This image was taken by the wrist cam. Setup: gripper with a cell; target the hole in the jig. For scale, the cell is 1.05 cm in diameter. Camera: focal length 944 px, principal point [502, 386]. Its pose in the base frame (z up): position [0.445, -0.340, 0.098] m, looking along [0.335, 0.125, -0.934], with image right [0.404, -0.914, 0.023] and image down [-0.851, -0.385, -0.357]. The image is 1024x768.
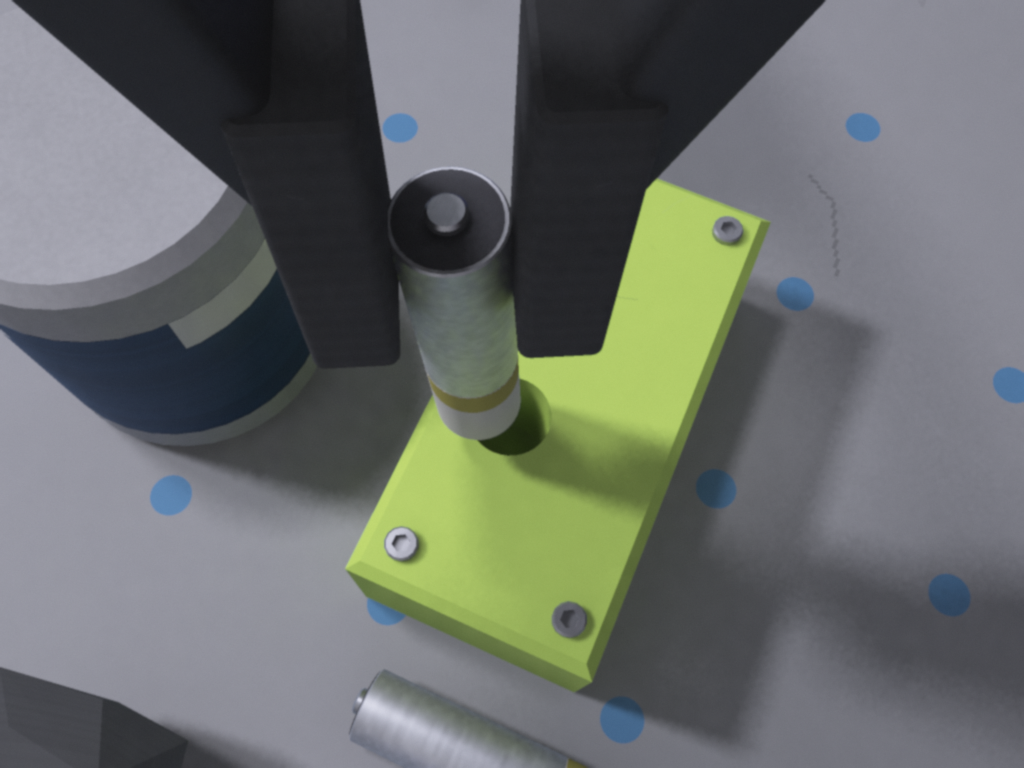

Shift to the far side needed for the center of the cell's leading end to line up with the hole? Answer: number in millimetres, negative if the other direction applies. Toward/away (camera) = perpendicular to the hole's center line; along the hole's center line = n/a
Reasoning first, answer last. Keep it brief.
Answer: Leading end at [478, 401], hole at [509, 415]
Gap along the axis ≈ 8.4 mm
Pushed straight in, it lands at [478, 422]
Its miss has a component of 8.1 px to the near side
Scale that way ≈ 7.06 px/mm
Offset = 8.1 / 7.06 = 1.1 mm
Answer: 1.1
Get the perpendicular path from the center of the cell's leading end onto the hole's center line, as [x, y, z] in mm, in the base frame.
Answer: [2.6, -3.4, 0.0]
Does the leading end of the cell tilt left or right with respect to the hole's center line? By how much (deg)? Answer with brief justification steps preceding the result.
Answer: Leading end at [478, 401]
30 mm back along its center line: [460, 294]
If it were straight, that would be at [478, 293]
The difference has a component of 17.9 px left
At about 10.44 px/mm, that's 17.9 / 10.44 = 1.7 mm
Its top leans asin(1.7 / 30) = 3° that way, so its leading end points right
Answer: right, 3°
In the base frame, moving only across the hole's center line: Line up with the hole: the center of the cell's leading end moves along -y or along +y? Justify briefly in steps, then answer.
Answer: Move right ≈ 4.1 mm, along [0.37, -0.93, 0.00]
Move to the far side ≈ 1.1 mm, along [0.93, 0.37, 0.00]
y: 4.1 × -0.93 + 1.1 × 0.37 = -3.4 mm
Answer: -y
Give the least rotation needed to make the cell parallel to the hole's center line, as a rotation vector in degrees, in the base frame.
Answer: [3, 1, 0]
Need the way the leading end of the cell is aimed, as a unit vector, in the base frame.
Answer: [0.03, -0.05, -1.00]
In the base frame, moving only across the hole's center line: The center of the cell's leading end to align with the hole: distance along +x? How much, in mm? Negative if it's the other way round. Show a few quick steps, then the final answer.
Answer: Move right ≈ 4.1 mm, along [0.37, -0.93, 0.00]
Move to the far side ≈ 1.1 mm, along [0.93, 0.37, 0.00]
x: 4.1 × 0.37 + 1.1 × 0.93 = 2.5 mm
Answer: 2.5
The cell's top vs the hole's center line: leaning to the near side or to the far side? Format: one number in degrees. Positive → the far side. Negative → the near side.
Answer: 0
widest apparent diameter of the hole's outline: 83 px
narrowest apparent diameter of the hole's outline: 78 px
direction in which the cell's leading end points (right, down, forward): [0.03, 0.35, 0.93]
